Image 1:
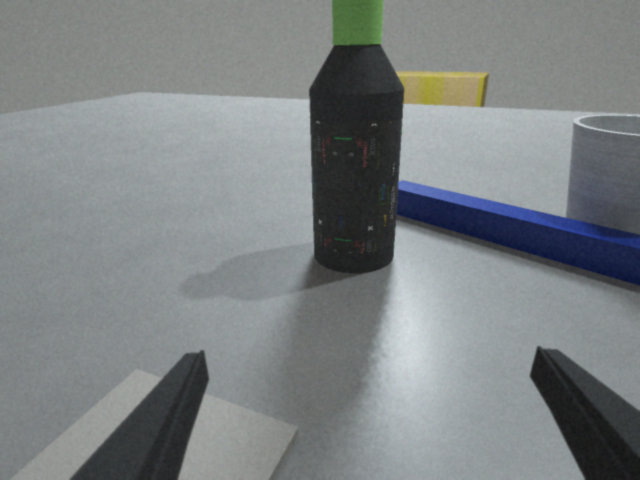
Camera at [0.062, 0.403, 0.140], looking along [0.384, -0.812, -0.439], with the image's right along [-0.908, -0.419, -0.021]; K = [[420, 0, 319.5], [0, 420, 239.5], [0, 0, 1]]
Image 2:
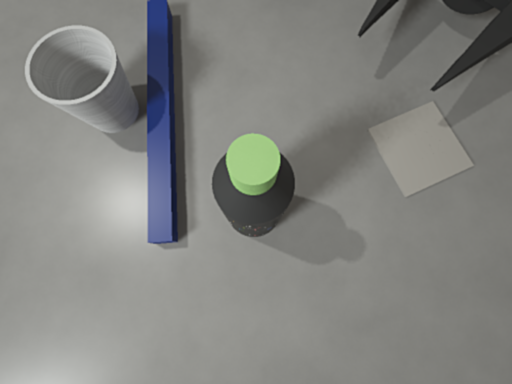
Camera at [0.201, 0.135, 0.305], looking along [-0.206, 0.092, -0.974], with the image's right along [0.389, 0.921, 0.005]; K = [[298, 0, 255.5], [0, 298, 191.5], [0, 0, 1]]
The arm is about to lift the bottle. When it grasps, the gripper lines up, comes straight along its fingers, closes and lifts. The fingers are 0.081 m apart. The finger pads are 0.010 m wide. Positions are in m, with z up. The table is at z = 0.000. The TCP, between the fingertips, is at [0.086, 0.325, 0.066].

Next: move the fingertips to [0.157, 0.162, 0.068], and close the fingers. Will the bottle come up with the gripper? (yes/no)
yes

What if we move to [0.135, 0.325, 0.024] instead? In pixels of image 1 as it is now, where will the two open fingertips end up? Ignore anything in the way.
[108, 419] and [347, 417]

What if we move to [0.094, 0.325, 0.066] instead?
[183, 356] and [499, 352]

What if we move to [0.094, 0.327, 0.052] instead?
[186, 400] and [491, 397]
